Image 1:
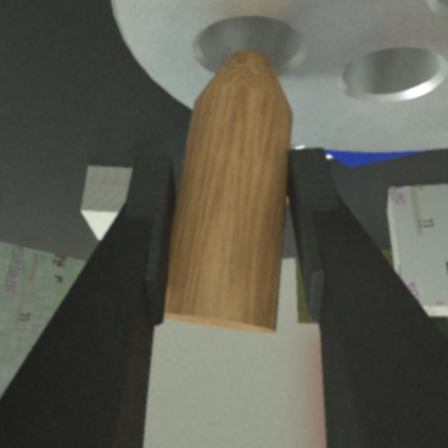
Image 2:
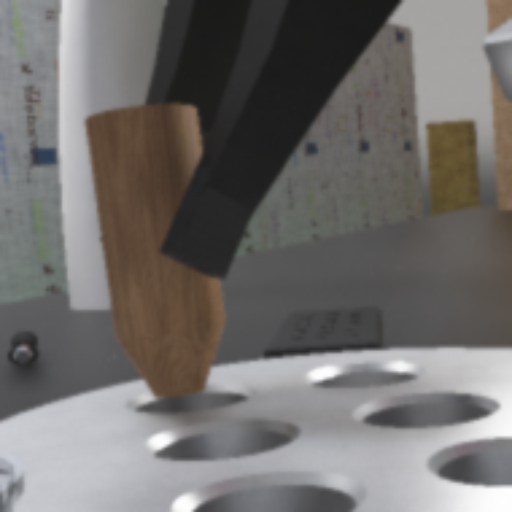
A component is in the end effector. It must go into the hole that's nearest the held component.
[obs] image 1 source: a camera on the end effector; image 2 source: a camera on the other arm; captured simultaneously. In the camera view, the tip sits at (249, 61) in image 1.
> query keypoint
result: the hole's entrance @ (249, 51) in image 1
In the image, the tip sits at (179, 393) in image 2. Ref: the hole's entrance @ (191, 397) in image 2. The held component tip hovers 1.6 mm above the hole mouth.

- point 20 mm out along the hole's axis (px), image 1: (249, 116)
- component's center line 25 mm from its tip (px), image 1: (238, 143)
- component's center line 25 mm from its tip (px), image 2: (165, 291)
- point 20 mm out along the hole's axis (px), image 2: (184, 316)
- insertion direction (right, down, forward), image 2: [0.07, 0.99, 0.12]
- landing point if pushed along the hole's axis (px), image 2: (180, 399)
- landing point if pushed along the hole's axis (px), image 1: (249, 57)

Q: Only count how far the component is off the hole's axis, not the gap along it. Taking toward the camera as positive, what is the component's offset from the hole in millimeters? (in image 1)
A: -3.0 mm

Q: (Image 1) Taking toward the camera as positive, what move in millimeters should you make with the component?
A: 3.0 mm

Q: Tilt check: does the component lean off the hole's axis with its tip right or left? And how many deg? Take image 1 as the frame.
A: 6 deg right
